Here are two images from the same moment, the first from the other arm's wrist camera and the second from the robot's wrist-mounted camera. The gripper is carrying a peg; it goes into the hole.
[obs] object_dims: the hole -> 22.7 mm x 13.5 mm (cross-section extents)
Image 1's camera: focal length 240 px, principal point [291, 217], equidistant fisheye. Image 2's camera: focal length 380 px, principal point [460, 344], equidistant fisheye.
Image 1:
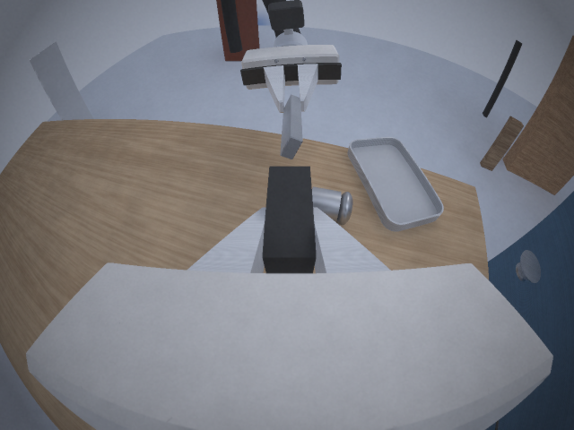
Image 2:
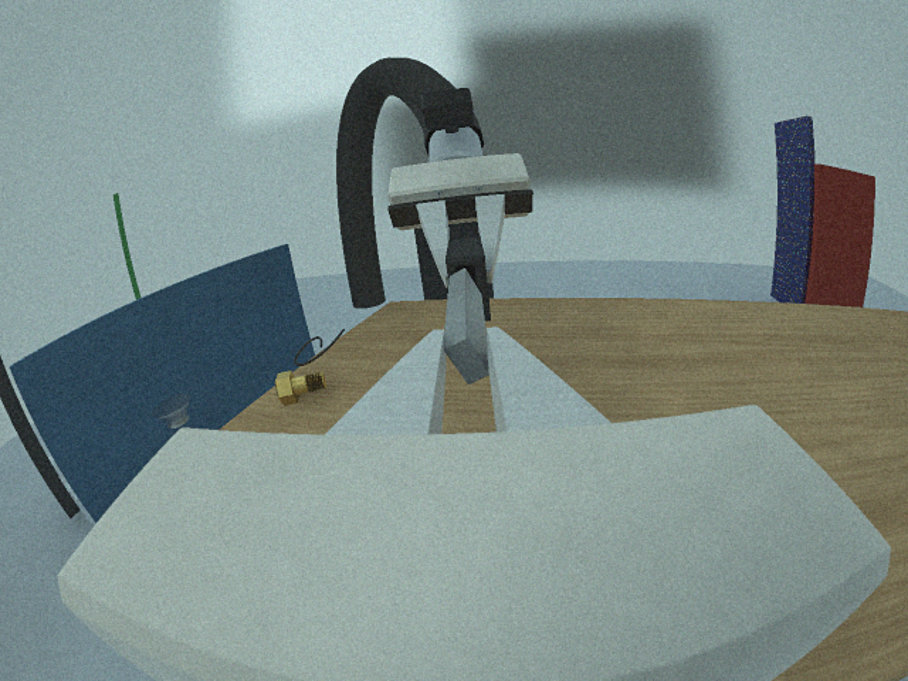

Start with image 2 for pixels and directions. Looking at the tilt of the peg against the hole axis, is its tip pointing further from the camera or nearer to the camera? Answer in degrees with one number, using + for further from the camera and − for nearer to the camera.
-3
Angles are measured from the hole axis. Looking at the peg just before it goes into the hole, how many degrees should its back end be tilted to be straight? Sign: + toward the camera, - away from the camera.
+3°
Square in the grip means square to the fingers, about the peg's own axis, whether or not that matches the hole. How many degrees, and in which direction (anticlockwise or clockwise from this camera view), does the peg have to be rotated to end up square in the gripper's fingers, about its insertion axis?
28°, clockwise
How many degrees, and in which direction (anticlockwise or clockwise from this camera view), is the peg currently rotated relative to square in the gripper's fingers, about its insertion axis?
28°, anticlockwise
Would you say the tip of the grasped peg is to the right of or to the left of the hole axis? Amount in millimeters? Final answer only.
left, 0.2 mm
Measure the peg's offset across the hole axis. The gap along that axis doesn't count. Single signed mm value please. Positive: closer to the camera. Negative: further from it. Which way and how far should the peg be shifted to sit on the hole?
-6.8
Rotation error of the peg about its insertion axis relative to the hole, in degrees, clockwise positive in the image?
-24
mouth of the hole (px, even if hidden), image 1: [291, 182]
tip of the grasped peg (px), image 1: [291, 148]
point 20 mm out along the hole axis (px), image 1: [291, 162]
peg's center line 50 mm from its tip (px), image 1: [291, 118]
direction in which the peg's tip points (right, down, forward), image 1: [-0.01, 0.78, -0.62]
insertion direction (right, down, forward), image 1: [0.00, 0.82, -0.58]
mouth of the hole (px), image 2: [466, 282]
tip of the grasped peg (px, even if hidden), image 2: [465, 286]
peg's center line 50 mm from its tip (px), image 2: [466, 324]
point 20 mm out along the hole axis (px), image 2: [466, 292]
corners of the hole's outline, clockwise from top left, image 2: [453, 267], [474, 264], [478, 297], [457, 300]
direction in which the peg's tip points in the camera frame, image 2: [0.00, -0.49, 0.87]
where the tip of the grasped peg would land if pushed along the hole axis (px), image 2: [465, 272]
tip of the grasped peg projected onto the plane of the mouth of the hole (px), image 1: [291, 175]
